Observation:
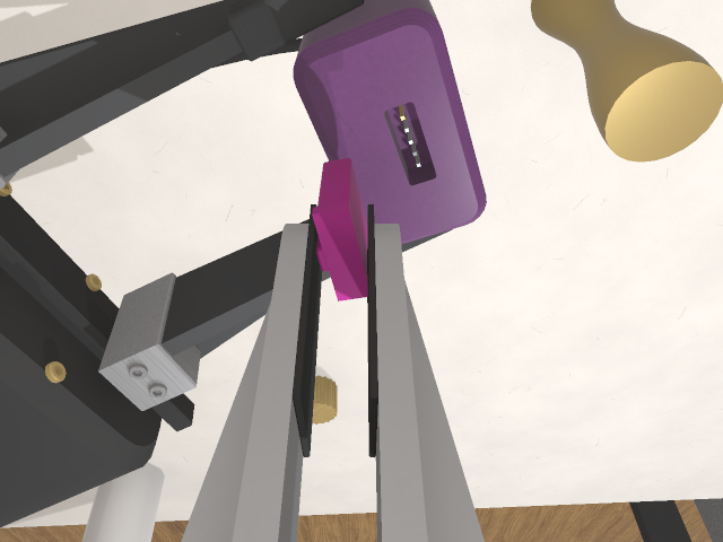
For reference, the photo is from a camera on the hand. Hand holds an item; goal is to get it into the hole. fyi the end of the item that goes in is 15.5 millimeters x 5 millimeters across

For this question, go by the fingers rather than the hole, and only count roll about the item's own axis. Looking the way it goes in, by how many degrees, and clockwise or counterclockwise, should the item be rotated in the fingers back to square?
It should be rotated 11° clockwise back to square.
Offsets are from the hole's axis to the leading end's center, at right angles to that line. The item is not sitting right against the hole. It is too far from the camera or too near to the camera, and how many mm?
Too far from the camera, by 5.6 mm.
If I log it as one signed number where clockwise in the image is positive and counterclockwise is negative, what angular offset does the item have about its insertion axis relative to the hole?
9°
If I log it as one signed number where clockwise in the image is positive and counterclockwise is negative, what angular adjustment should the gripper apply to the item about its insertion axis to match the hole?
-9°
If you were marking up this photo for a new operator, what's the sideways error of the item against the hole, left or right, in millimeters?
Left, 12.3 mm
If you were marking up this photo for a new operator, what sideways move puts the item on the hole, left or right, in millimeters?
Right, 12.3 mm
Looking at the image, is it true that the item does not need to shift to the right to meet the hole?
No
